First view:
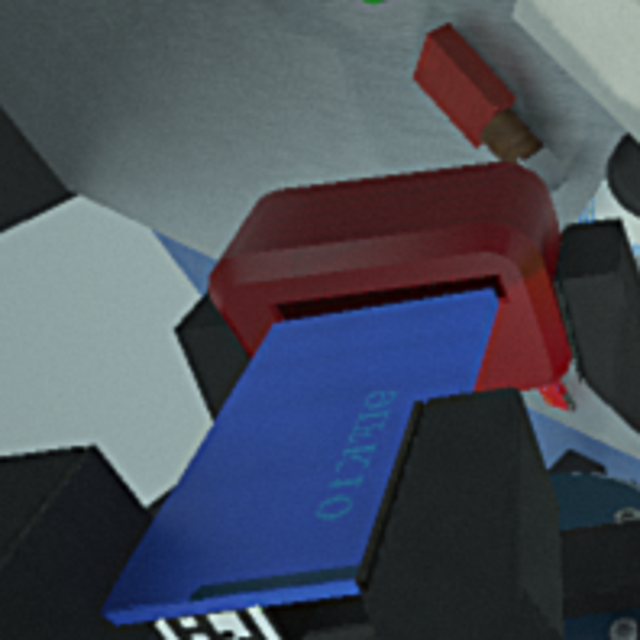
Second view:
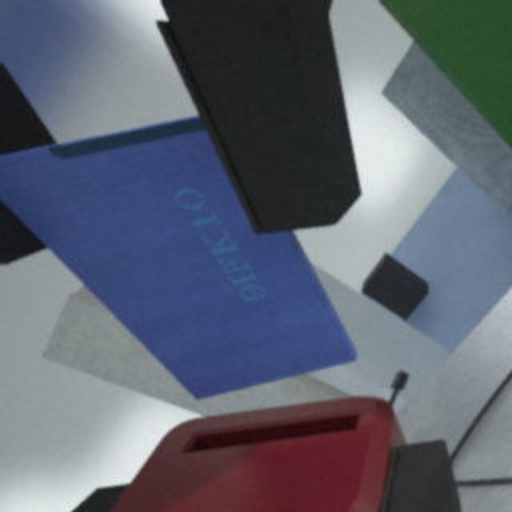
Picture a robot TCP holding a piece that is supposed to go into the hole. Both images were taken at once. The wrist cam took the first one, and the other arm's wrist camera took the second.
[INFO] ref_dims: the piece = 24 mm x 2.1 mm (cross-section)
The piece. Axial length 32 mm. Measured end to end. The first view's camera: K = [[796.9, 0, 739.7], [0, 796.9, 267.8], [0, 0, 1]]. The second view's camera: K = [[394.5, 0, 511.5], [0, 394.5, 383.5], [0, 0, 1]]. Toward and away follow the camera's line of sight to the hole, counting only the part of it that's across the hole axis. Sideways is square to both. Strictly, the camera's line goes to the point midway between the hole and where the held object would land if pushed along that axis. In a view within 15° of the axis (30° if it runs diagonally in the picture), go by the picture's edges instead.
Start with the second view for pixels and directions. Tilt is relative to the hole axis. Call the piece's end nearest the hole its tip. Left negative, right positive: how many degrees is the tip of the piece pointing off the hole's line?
3.4°
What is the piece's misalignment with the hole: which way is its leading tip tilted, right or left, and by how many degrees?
Right, 3.4 degrees
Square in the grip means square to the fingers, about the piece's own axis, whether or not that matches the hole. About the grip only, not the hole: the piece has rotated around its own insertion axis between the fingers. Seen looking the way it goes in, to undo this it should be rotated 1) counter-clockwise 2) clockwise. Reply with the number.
2
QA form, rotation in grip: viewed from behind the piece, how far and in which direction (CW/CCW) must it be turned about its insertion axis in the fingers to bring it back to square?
5.2° CW
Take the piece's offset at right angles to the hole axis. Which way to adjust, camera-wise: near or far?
Near.
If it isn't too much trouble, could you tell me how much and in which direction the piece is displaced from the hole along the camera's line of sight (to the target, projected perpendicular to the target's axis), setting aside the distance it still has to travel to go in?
2 mm away from the camera
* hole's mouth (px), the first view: (390, 303)
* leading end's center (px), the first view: (386, 312)
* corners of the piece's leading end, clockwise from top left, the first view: (274, 322), (492, 287), (499, 302), (285, 336)
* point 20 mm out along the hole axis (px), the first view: (342, 439)
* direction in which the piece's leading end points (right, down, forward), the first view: [-0.04, -0.63, 0.78]
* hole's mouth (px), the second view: (273, 430)
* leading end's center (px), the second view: (279, 376)
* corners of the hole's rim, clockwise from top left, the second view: (196, 433), (357, 411), (353, 427), (185, 450)
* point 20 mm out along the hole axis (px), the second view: (195, 321)
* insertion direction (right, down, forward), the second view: [0.08, 0.74, 0.67]
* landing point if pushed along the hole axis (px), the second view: (299, 408)
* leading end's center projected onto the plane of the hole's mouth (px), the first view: (401, 271)
